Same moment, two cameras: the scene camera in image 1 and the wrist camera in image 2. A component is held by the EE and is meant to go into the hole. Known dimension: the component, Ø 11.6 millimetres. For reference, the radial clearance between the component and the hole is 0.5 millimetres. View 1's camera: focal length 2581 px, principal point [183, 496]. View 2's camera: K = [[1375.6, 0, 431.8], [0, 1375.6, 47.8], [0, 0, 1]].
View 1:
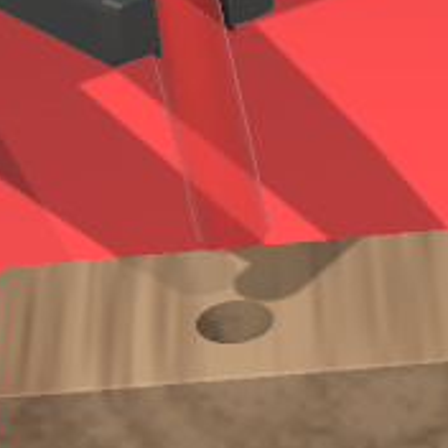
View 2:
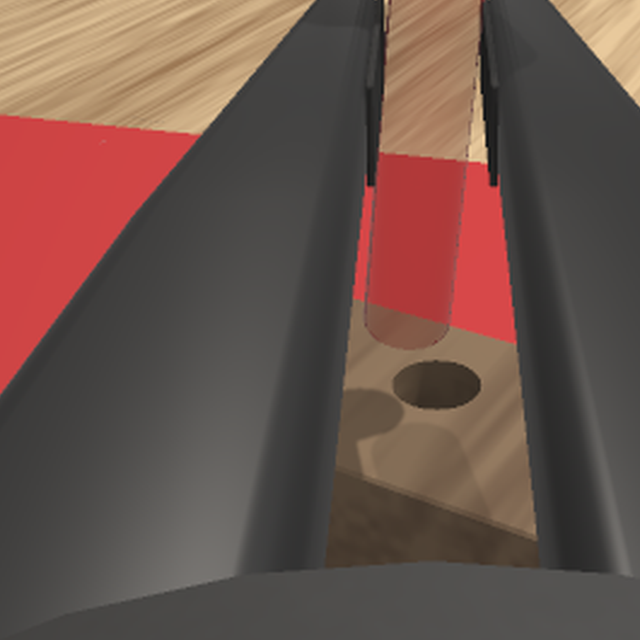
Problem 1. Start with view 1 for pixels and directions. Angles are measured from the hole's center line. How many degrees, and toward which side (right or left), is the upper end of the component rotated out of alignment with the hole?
6° to the left
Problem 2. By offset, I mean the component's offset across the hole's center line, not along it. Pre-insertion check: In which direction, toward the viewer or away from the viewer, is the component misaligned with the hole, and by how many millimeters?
Away from the viewer, 6.2 mm
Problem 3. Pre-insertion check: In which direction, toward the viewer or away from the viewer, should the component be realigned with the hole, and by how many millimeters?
Toward the viewer, 6.2 mm
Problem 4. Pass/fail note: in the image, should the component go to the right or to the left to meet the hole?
To the left
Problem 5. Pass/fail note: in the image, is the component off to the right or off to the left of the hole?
Off to the right
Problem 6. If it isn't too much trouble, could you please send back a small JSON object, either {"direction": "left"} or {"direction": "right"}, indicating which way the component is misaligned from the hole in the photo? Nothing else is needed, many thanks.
{"direction": "right"}
